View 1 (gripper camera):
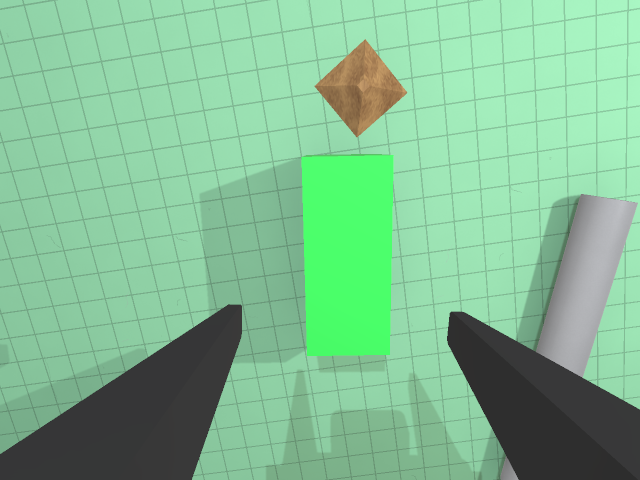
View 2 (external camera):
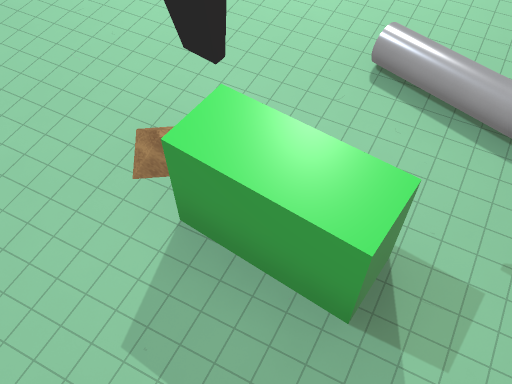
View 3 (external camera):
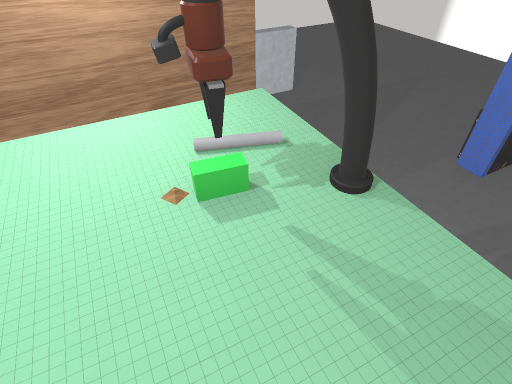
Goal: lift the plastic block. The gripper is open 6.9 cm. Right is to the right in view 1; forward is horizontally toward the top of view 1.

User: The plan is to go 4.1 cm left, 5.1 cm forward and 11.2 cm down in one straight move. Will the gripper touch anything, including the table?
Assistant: Yes
